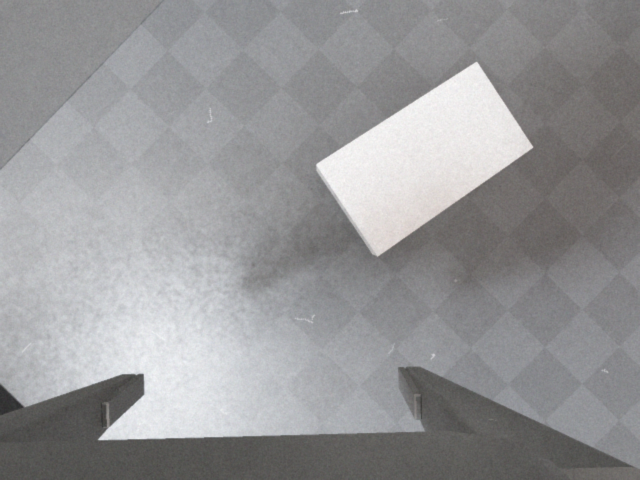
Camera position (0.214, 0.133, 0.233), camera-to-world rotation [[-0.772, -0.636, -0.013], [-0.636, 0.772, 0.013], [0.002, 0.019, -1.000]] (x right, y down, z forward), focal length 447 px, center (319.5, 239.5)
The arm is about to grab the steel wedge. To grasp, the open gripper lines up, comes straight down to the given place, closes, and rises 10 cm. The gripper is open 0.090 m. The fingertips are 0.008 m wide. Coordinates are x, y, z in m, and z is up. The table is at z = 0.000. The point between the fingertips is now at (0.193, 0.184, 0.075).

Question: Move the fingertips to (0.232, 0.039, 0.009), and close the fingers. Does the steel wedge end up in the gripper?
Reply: No

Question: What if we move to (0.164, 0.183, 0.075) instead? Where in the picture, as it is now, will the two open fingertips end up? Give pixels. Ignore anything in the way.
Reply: (211, 433) and (464, 427)

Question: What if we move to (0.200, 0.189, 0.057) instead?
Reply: (141, 365) and (369, 359)

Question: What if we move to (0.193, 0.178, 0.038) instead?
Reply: (186, 344) and (392, 338)

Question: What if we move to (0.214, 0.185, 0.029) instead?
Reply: (148, 321) and (345, 316)

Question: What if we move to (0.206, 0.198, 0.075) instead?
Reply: (93, 390) and (347, 383)

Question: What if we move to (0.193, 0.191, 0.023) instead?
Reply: (179, 358) and (370, 353)

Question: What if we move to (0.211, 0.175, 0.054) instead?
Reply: (146, 319) and (370, 313)
